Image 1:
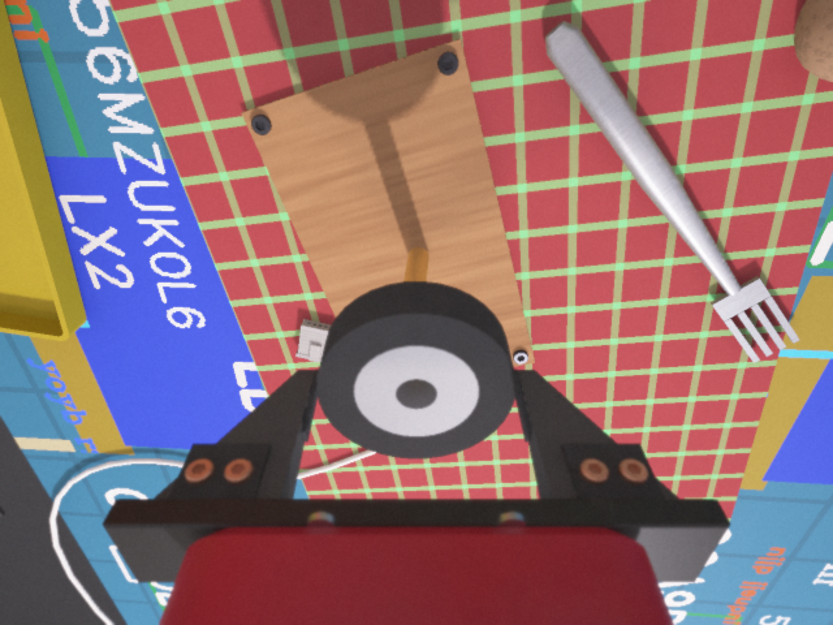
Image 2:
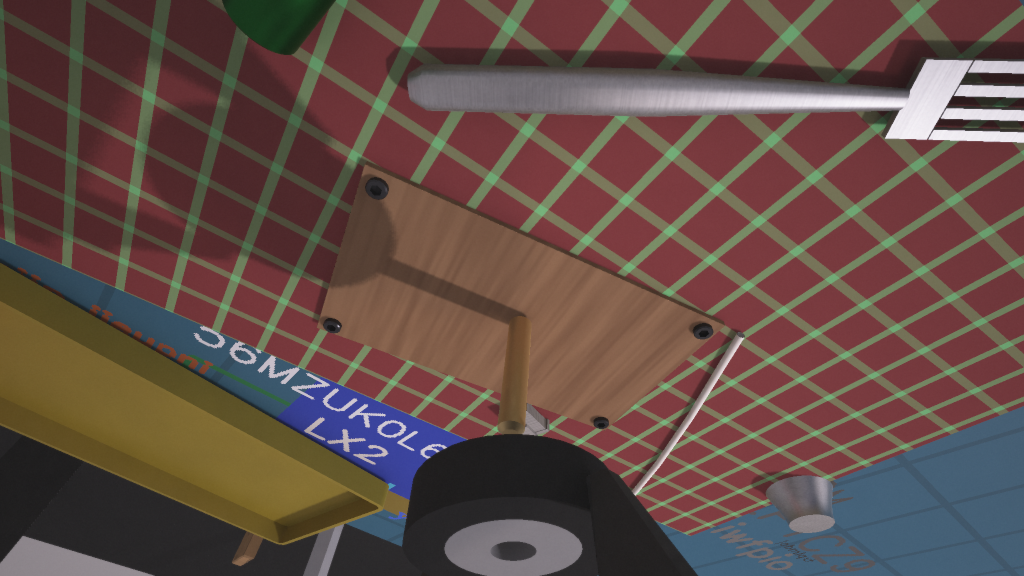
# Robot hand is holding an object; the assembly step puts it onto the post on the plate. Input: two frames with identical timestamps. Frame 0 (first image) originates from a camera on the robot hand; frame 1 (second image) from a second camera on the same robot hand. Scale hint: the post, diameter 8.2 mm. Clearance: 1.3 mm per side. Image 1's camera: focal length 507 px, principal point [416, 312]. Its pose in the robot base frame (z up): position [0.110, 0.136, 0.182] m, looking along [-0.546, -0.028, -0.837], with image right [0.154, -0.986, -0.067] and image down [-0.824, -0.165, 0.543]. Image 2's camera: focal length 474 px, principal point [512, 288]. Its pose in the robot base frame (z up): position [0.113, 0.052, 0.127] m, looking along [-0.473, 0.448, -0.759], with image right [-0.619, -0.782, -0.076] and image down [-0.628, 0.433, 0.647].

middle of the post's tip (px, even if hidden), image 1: [409, 321]
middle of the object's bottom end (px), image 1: [416, 357]
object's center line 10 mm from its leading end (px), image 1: [416, 381]
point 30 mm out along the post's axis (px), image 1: [400, 384]
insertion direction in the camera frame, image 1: [0.07, -0.54, 0.84]
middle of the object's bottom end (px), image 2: [513, 489]
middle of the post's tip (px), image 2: [510, 433]
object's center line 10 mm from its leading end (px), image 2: [513, 529]
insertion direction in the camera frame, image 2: [0.08, -0.65, 0.76]
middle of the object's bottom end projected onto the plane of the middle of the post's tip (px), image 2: [517, 429]
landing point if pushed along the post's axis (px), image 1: [420, 321]
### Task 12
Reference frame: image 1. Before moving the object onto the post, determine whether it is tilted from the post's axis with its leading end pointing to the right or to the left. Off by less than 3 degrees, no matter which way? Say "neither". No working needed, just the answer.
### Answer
left
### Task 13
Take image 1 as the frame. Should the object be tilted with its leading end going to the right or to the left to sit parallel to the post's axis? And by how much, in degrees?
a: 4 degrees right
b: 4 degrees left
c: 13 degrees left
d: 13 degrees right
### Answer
a
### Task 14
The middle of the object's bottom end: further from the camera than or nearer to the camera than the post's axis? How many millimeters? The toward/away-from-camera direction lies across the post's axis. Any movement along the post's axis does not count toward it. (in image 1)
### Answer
0.7 mm nearer
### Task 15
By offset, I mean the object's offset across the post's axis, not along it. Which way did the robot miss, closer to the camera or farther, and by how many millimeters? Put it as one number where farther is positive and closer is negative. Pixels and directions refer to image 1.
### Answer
-0.7 mm
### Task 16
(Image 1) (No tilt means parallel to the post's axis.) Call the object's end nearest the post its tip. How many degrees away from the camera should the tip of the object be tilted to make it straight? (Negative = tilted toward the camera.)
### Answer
2°
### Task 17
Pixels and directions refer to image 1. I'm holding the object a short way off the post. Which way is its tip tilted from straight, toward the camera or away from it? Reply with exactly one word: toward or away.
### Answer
toward
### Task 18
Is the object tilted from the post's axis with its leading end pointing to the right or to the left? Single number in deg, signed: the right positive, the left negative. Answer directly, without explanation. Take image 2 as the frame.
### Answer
-4
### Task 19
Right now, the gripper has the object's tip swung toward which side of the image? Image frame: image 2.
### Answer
Left
